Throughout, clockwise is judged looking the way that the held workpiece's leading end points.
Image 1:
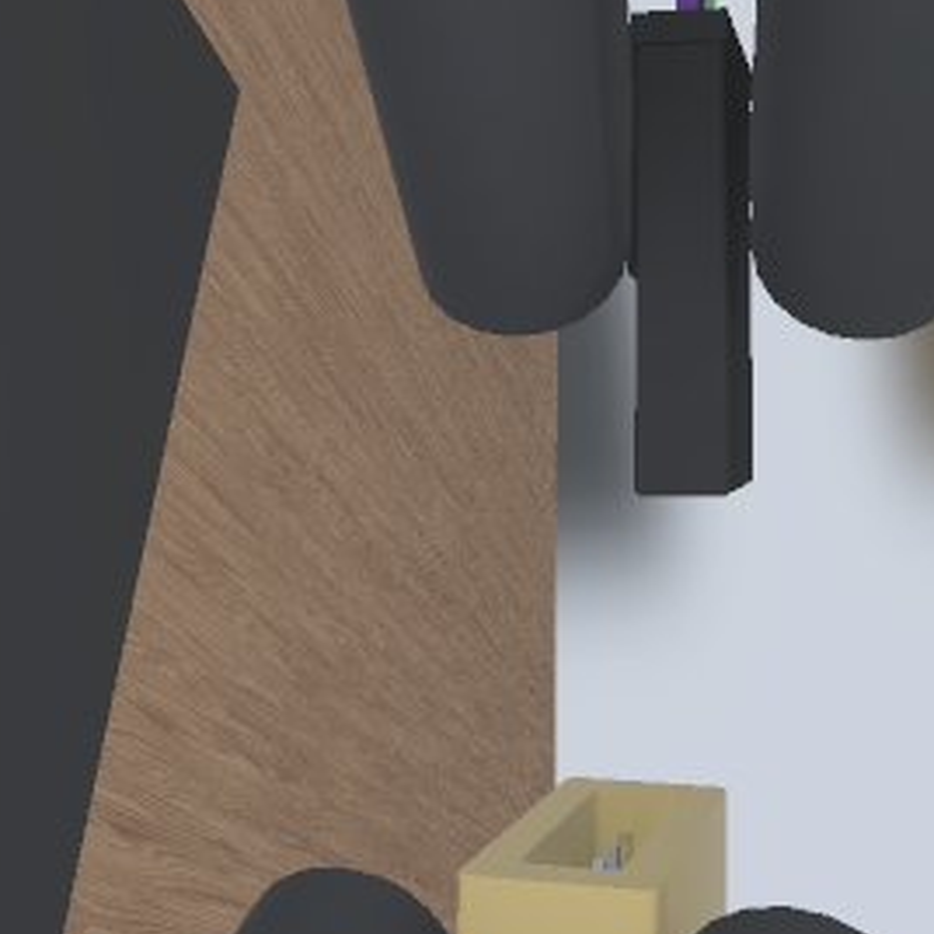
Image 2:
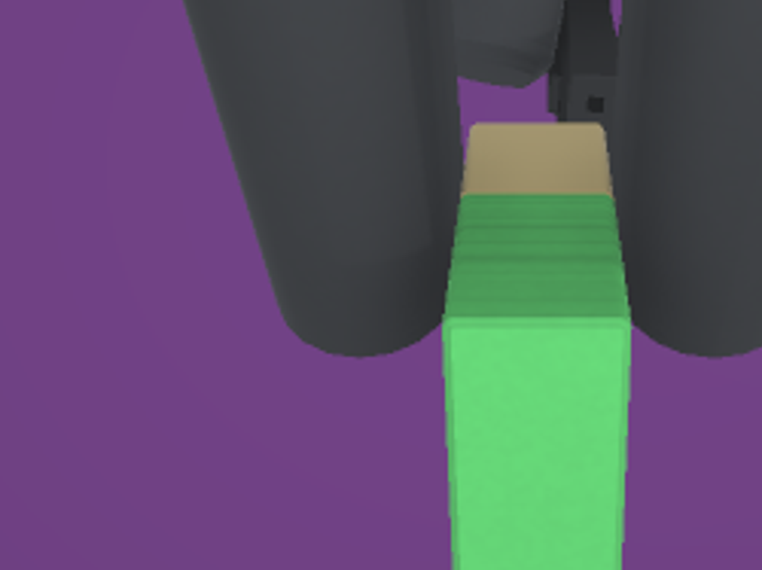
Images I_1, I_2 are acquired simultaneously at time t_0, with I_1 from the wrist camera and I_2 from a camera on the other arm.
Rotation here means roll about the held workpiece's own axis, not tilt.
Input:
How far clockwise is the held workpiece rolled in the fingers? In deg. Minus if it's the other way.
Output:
8
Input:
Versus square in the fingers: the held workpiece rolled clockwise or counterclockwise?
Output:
clockwise
